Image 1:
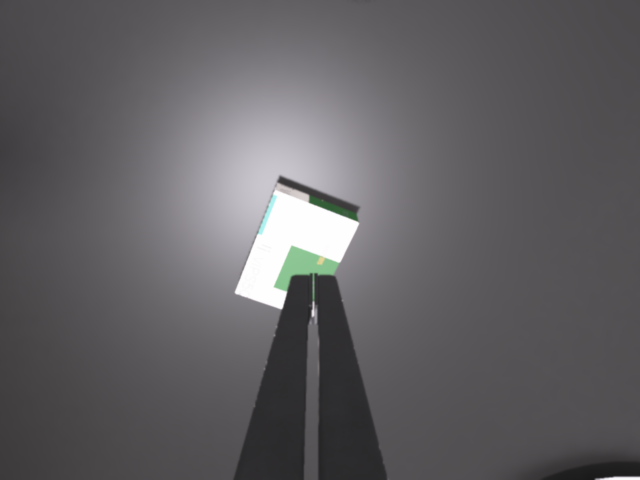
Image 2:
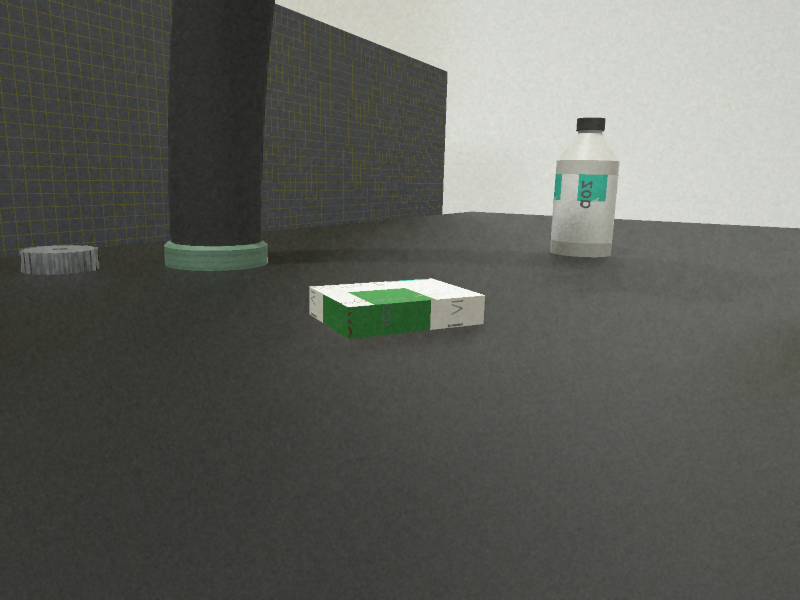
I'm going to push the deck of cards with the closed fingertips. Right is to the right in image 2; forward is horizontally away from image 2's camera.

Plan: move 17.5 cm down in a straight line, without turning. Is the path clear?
Yes.
